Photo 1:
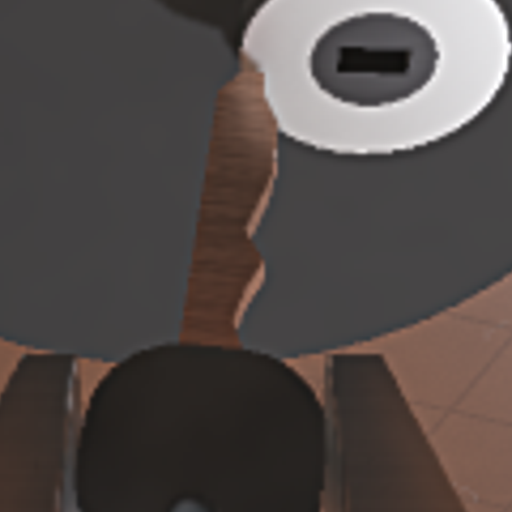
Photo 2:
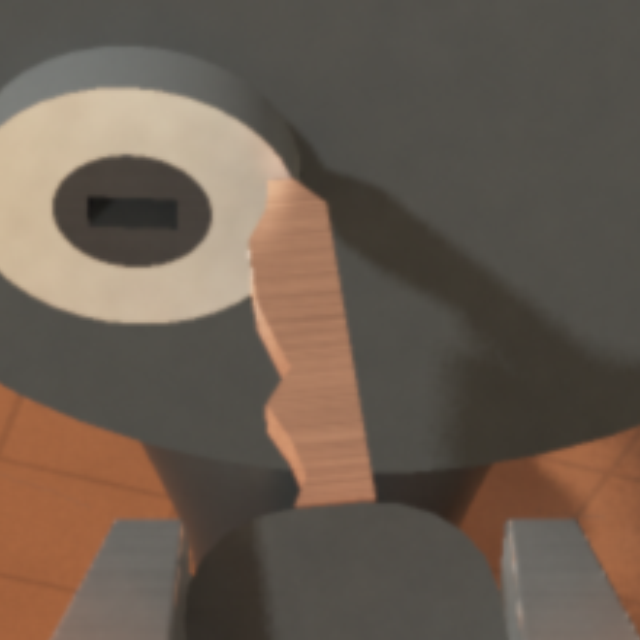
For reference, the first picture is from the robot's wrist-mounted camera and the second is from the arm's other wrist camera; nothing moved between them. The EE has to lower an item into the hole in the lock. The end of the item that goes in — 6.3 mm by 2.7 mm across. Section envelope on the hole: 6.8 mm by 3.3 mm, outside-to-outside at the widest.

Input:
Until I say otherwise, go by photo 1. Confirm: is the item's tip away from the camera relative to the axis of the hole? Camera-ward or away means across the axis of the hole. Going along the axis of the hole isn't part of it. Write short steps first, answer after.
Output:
Photo 1: tip at (253, 81), hole at (374, 60)
Photo 2: tip at (280, 193), hole at (132, 212)
Let g be the gap along the axis, d the offset away from photo 1's camera, and s the offset to the right in photo 1
s ≈ -11.6 mm
In photo 1 it looks 0.7 mm out along the axis: 0.69 g + 0.72 d + 0.04 s = 0.7
In photo 2 it looks -2.6 mm out along the axis: 0.71 g - 0.68 d + 0.17 s = -2.6
Solving: g = 0.3 mm, d = 1.3 mm
Final answer: yes
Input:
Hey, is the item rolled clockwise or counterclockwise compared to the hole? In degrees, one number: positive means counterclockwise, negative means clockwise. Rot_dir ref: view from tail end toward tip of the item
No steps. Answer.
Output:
3
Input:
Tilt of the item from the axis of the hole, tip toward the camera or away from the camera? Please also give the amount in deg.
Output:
toward, 2°
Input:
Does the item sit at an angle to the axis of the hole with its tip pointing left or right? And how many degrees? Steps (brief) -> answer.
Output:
Tip at (253, 81)
30 mm back along its center line: (218, 340)
If it were straight, that would be at (261, 332)
The difference has a component of 44.1 px left
At about 12.0 px/mm, that's 44.1 / 12.0 = 3.7 mm
Its tail end leans asin(3.7 / 30) = 7° that way, so its tip points right
Final answer: right, 7°
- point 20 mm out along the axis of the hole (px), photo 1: (391, 219)
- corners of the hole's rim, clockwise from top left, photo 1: (340, 46), (412, 49), (407, 74), (336, 71)
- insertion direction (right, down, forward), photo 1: [0.00, -0.70, 0.71]
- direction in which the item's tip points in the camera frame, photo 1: [0.12, -0.73, 0.68]
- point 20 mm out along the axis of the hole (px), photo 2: (111, 416)
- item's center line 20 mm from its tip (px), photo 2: (308, 387)
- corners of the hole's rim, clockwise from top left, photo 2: (86, 195), (176, 198), (177, 228), (88, 226)
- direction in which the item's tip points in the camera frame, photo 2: [-0.12, -0.67, 0.74]
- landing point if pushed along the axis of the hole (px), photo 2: (280, 190)
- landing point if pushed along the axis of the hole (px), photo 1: (253, 78)
